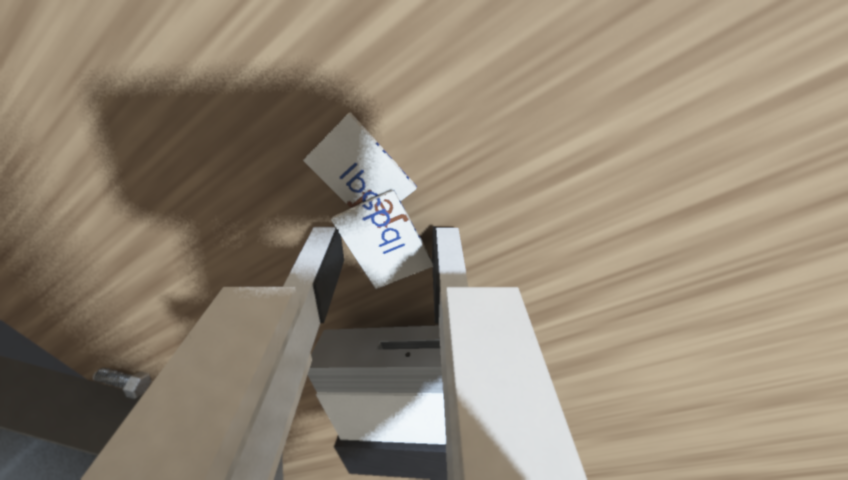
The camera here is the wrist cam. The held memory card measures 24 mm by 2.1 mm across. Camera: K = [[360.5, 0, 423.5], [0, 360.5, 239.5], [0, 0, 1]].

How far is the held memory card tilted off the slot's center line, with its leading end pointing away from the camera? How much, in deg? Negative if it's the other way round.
-5

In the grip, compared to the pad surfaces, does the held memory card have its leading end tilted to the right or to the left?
Right

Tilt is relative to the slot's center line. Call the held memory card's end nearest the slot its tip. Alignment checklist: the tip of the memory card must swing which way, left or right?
left

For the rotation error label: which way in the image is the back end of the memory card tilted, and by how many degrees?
Left, 13°

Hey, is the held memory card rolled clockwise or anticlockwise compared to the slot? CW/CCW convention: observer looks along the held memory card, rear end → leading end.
Anticlockwise

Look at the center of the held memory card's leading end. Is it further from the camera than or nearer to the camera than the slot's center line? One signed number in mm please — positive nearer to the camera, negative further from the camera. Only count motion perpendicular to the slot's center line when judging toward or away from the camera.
-11.3

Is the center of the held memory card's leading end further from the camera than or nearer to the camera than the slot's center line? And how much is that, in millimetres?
11.3 mm further
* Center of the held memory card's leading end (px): (404, 276)
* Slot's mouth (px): (410, 344)
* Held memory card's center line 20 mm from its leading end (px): (379, 233)
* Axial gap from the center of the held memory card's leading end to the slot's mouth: 22.6 mm
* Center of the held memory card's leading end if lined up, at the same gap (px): (396, 298)
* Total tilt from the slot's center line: 13 degrees
